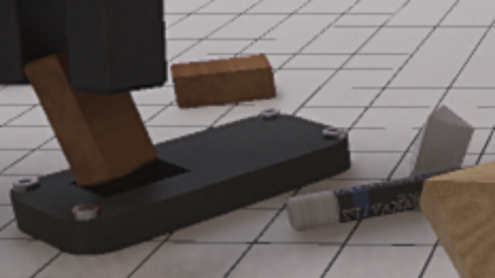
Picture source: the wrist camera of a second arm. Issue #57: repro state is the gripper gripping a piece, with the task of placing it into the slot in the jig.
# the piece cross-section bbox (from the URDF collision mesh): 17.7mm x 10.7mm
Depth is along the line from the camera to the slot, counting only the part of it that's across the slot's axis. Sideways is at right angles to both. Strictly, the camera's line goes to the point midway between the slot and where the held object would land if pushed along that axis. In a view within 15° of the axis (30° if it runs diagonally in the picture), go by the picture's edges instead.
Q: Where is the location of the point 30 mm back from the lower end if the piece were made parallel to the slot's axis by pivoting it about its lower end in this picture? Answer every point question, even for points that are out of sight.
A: (96, 53)

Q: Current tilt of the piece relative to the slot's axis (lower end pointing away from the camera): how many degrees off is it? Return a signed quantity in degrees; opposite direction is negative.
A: -13

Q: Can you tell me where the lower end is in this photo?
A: (120, 173)

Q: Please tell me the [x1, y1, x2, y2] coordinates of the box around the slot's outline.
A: [68, 157, 192, 198]

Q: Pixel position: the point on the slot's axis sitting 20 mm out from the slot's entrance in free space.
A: (116, 100)

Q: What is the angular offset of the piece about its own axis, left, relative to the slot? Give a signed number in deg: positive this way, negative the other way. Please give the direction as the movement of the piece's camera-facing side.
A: -22

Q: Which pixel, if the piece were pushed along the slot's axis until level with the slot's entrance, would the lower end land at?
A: (123, 187)

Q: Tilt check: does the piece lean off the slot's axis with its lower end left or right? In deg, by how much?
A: Right, 13°

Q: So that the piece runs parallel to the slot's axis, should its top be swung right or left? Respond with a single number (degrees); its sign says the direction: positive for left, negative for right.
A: -13

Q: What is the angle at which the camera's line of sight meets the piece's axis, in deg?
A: 85°

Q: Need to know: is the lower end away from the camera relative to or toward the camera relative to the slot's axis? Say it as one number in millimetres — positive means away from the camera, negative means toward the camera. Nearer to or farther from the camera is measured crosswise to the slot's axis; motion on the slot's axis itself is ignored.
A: -7.6

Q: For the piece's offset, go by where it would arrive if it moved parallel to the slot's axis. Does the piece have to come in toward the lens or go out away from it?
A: out

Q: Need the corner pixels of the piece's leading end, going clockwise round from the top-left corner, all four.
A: (84, 187), (128, 167), (155, 159), (112, 180)

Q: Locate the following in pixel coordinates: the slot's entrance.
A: (131, 176)
